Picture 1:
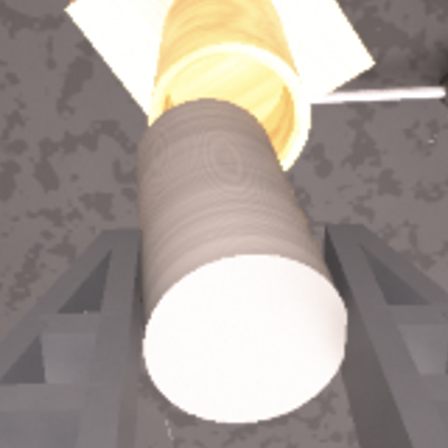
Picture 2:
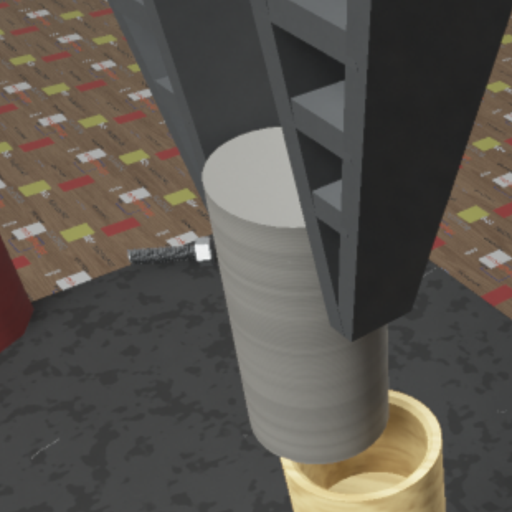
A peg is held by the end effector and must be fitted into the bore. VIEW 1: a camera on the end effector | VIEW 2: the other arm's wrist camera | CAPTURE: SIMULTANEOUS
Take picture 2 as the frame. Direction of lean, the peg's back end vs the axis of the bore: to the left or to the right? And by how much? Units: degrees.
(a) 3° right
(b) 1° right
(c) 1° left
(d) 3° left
a

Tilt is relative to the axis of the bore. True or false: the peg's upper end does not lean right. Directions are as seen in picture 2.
false

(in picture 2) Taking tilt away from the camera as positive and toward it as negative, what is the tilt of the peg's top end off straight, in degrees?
-5°
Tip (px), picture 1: (204, 162)
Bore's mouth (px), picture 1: (228, 120)
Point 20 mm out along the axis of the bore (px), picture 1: (232, 169)
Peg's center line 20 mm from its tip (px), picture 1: (218, 218)
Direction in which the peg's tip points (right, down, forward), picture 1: [-0.09, -0.38, 0.92]
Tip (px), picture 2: (320, 411)
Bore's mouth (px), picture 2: (361, 441)
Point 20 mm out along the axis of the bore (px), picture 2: (349, 360)
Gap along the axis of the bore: 8 mm
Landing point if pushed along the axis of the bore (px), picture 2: (325, 440)
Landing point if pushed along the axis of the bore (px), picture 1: (204, 144)

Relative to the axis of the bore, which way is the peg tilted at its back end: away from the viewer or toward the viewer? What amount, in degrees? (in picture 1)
0°
